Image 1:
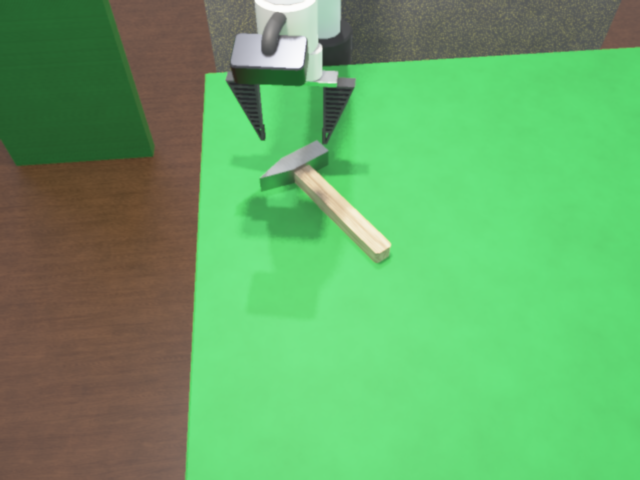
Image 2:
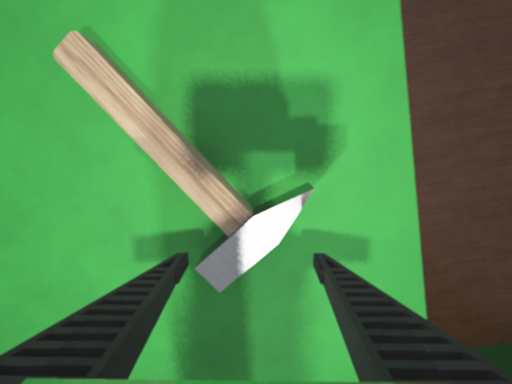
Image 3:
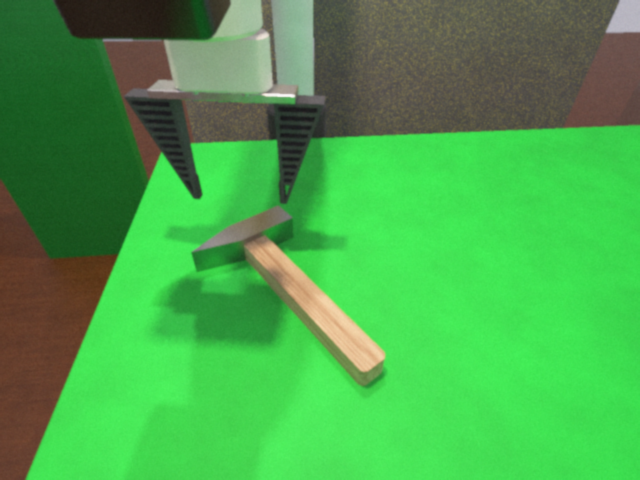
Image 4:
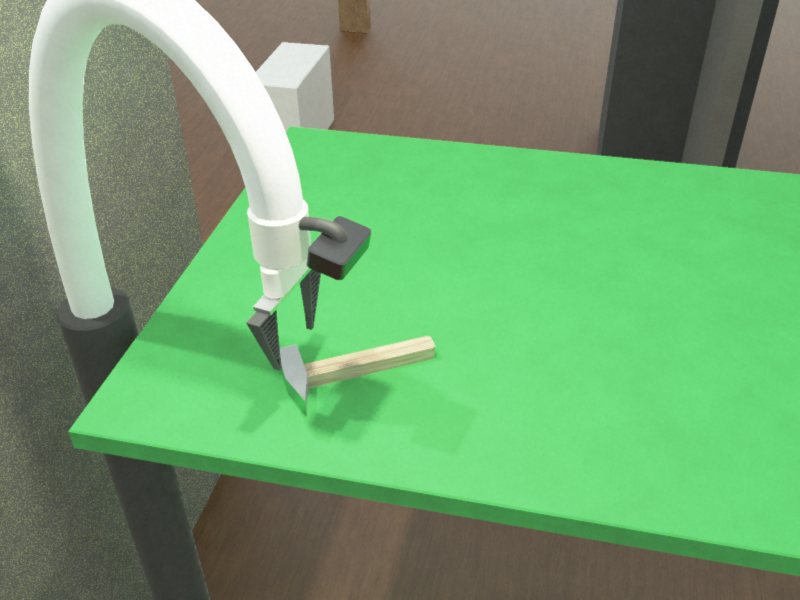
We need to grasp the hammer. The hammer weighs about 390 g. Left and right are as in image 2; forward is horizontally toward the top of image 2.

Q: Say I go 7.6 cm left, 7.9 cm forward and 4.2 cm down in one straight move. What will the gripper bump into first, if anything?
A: Nothing
